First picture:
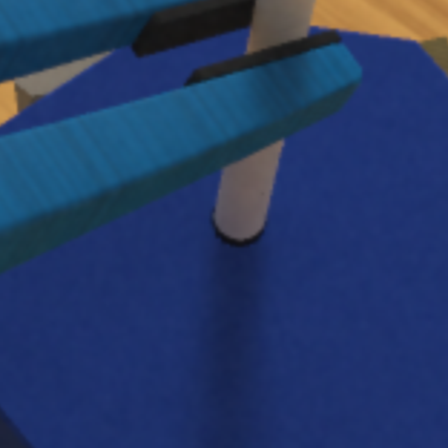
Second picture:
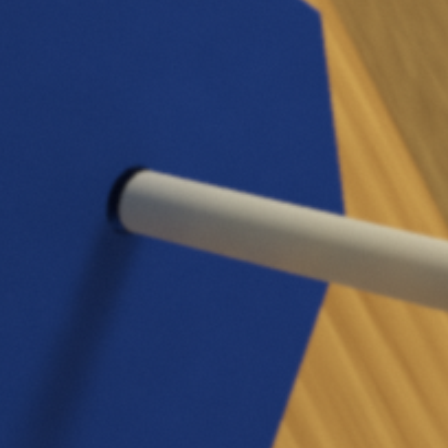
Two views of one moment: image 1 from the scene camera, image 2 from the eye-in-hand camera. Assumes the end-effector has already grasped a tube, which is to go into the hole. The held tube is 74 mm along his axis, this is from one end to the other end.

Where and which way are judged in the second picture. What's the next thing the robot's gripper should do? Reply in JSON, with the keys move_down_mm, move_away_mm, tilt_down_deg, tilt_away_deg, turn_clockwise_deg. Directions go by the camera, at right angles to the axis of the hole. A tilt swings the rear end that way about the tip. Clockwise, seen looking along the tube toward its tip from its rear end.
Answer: {"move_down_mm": 0.1, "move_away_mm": 0.1, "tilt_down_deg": 0, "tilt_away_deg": 0, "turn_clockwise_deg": 0}
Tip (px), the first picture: (239, 216)
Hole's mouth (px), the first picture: (239, 221)
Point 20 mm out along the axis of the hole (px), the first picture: (252, 159)
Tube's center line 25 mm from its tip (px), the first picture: (256, 137)
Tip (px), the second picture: (141, 201)
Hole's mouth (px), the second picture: (132, 199)
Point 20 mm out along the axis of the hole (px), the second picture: (269, 233)
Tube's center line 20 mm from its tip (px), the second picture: (280, 235)
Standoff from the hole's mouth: 1.5 mm
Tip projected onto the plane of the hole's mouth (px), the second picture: (131, 199)
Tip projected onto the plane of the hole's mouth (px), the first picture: (238, 220)
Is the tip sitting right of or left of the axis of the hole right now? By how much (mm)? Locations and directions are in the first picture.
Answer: 0.1 mm left
